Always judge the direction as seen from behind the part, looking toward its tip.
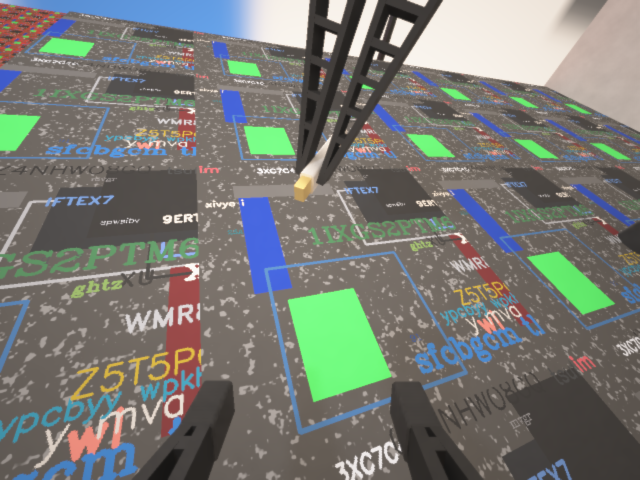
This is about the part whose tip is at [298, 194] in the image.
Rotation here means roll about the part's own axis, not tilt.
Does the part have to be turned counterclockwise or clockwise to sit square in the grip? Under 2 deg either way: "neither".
counterclockwise
